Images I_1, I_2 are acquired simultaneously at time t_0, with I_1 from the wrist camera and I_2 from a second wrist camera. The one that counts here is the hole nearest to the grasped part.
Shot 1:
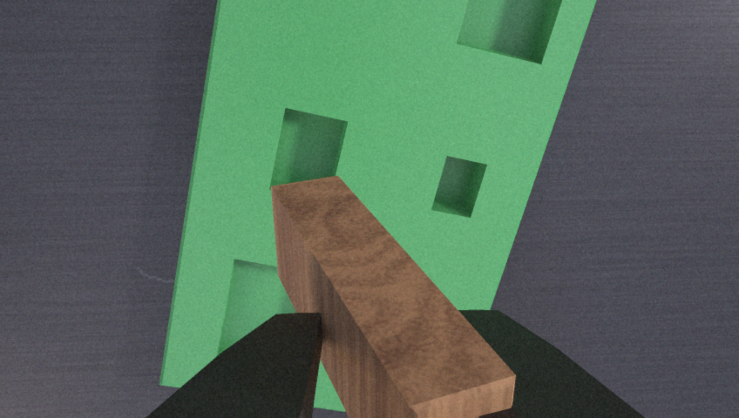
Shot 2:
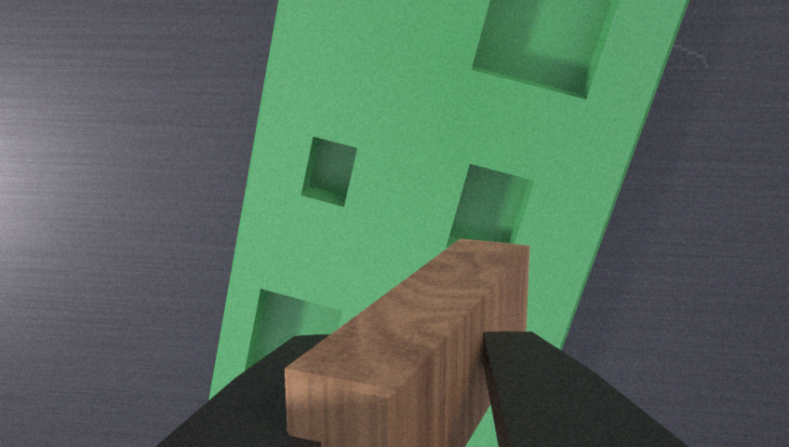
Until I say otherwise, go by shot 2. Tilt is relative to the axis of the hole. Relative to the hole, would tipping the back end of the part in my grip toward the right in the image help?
Yes
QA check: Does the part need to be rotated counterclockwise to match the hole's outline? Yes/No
No
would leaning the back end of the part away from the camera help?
yes
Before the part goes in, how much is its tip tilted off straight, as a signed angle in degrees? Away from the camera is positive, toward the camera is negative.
+7°
